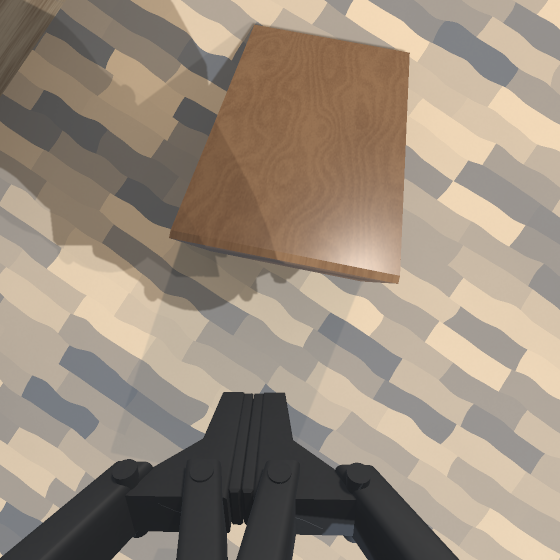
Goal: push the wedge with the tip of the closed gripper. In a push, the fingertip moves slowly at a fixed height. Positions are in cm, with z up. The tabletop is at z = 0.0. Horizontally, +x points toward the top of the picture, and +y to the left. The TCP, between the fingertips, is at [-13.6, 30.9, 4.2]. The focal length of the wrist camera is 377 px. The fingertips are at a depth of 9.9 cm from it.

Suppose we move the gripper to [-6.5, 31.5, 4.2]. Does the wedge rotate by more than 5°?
Yes
